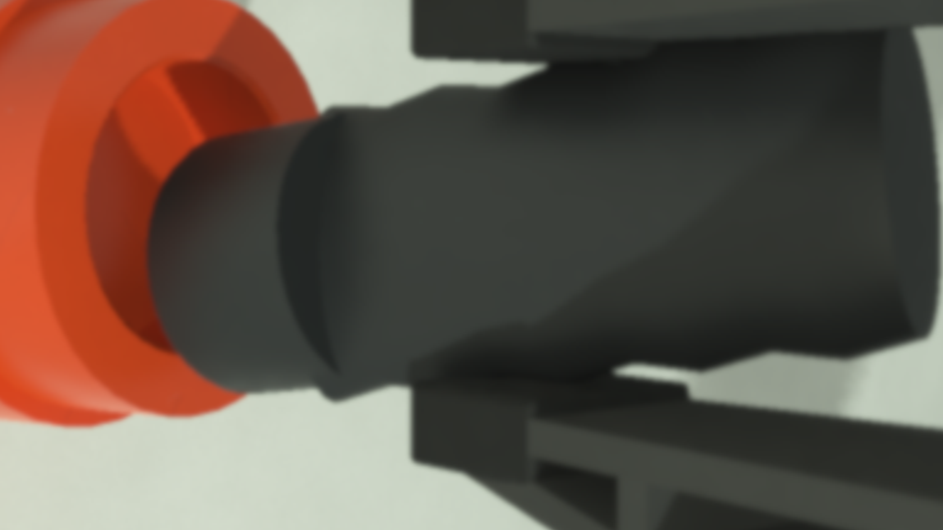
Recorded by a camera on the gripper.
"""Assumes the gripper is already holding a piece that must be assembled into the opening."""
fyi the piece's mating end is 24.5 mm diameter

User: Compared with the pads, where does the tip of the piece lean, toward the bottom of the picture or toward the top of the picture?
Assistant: Down
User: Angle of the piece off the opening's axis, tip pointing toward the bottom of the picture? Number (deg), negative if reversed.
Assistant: 8
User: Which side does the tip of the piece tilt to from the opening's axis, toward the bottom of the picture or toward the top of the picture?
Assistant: Down
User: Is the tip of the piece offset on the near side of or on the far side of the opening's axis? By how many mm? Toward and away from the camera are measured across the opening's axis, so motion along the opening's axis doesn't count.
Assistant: 0 mm
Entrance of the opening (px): (198, 204)
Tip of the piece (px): (233, 265)
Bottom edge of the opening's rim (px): (193, 349)
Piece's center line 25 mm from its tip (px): (452, 235)
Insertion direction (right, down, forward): [-0.85, 0.00, 0.53]
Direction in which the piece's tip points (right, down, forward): [-0.85, 0.13, 0.51]
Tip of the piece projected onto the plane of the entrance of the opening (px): (194, 263)
